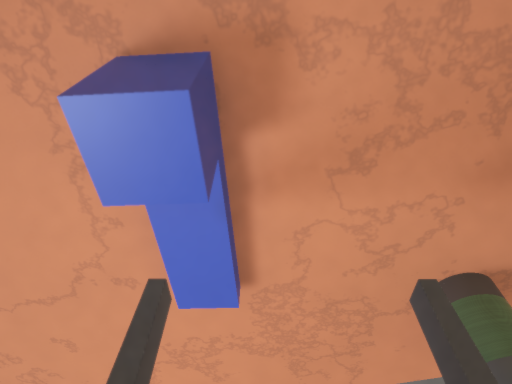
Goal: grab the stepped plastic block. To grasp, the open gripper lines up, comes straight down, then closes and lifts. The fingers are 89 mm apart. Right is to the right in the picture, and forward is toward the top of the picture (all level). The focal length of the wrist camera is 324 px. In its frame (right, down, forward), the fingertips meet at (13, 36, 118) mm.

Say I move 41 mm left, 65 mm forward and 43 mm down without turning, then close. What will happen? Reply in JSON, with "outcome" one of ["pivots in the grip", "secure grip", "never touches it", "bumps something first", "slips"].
{"outcome": "secure grip"}

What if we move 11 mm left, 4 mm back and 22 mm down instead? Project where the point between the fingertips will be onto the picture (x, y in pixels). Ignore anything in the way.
(260, 253)

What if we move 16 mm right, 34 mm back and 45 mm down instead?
(309, 260)

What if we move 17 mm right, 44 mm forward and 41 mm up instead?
(416, 327)

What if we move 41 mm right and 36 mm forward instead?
(435, 215)

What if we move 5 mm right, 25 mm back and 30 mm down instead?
(292, 270)

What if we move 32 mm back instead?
(285, 337)

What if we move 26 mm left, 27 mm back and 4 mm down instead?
(225, 321)

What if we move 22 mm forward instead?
(294, 248)
